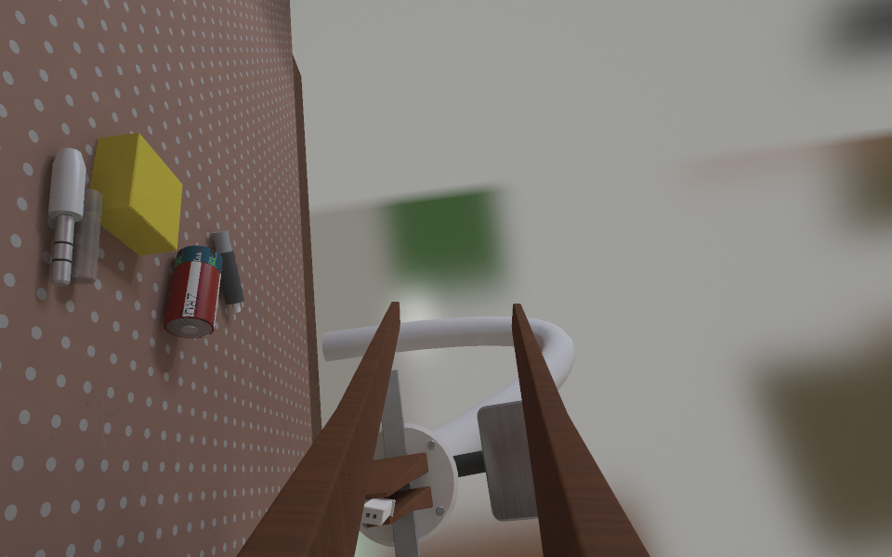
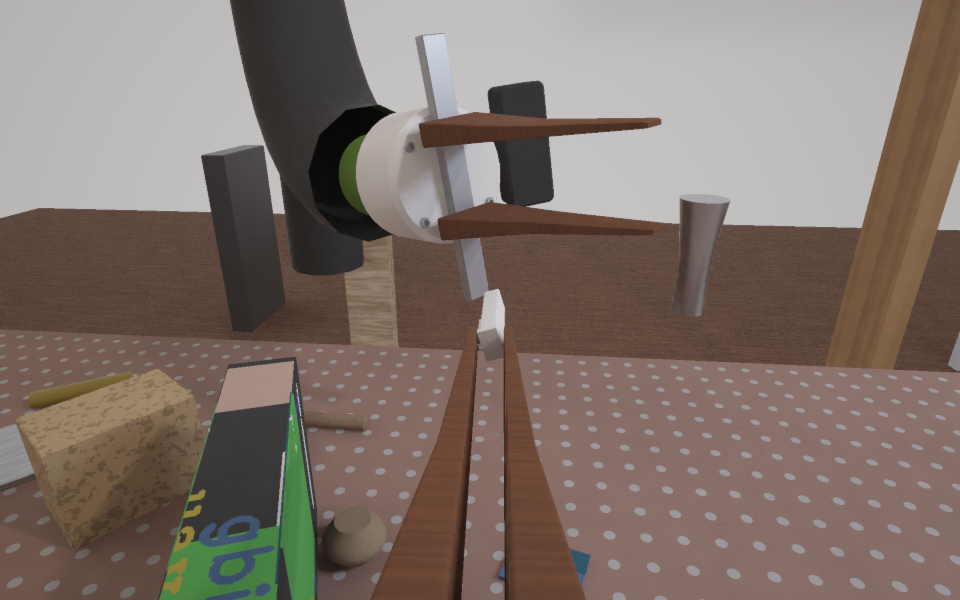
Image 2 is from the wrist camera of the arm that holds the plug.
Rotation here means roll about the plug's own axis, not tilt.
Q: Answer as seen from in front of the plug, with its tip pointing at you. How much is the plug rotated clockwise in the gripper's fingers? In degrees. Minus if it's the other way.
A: 17
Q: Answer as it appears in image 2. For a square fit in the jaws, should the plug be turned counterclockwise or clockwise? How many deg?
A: Clockwise, 17 degrees
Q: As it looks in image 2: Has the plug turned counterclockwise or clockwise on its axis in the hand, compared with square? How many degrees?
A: Counterclockwise, 17 degrees
